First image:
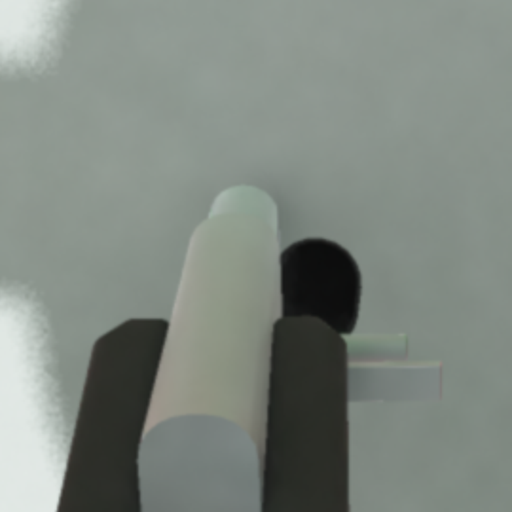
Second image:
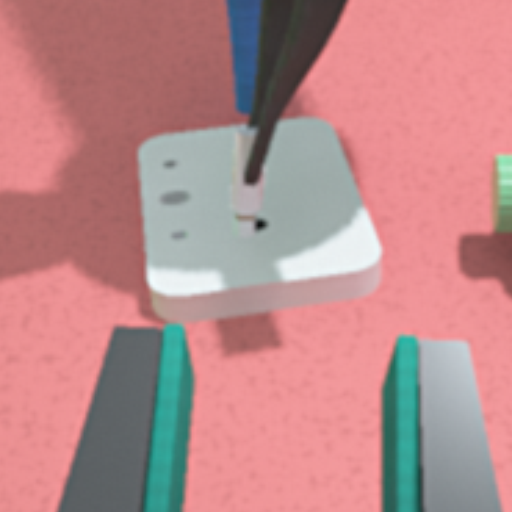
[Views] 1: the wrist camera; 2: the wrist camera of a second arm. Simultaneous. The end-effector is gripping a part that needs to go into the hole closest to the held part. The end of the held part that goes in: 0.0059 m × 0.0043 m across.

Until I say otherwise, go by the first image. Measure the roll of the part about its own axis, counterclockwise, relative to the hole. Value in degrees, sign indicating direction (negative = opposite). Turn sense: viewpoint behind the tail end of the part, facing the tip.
+7
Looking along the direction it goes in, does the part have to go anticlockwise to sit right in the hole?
No
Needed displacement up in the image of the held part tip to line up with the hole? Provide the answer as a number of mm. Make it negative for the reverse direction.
-4.4
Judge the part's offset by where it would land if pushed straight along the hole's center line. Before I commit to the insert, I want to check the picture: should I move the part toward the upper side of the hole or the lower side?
Move it toward the lower side in the picture.
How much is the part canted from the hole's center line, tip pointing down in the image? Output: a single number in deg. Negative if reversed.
-11
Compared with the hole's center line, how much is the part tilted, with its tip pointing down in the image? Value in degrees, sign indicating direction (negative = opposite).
-11
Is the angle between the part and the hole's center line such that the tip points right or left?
left
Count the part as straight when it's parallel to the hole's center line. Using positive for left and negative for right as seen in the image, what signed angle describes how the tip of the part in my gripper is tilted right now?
9°
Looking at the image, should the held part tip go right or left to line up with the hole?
right
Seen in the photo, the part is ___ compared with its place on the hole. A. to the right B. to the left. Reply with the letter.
B
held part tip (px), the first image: [245, 227]
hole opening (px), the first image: [315, 295]
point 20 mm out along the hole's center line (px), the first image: [246, 393]
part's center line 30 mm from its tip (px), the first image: [201, 498]
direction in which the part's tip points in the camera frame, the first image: [0.01, -0.33, 0.94]
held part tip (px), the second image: [243, 234]
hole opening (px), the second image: [255, 225]
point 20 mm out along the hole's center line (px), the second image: [249, 166]
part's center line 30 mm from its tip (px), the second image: [252, 133]
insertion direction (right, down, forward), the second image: [0.04, 0.78, 0.62]
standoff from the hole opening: 0.8 mm
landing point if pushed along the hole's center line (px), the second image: [243, 236]
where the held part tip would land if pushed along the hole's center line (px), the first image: [247, 225]
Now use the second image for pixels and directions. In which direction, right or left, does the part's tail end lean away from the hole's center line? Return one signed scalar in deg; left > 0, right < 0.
-9
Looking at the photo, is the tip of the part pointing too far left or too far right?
It's pointing too far left.
